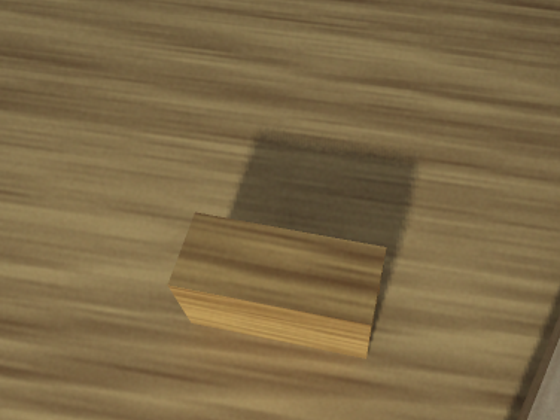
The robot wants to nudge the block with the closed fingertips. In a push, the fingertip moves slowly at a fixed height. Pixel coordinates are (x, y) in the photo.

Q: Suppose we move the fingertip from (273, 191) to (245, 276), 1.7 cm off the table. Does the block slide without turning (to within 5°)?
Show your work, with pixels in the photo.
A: In the photo, it goes mostly down.
The center of mass is at (283, 287).
The push's line passes left of the center of mass.
Pushing down, left of the center of mass, turns it counterclockwise.
Answer: No
